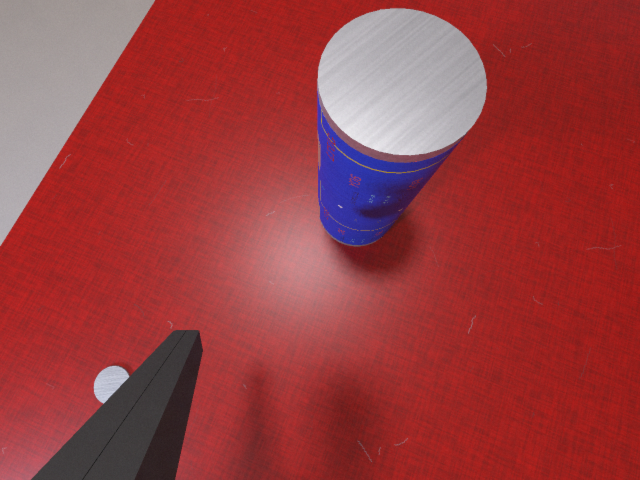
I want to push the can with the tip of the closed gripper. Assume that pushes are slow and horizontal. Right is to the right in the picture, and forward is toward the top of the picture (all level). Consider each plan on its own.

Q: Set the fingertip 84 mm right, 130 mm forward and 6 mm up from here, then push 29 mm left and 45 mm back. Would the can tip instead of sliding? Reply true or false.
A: true

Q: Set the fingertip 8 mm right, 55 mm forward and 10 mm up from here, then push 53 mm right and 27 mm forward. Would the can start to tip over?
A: Yes.

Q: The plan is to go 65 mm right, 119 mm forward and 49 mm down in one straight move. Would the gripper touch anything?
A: Yes.

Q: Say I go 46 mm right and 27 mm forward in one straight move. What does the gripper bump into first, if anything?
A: Nothing

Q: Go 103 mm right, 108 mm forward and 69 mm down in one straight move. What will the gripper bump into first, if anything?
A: The can

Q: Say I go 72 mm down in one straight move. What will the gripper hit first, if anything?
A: Nothing

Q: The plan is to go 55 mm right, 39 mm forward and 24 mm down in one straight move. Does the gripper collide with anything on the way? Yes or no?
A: No
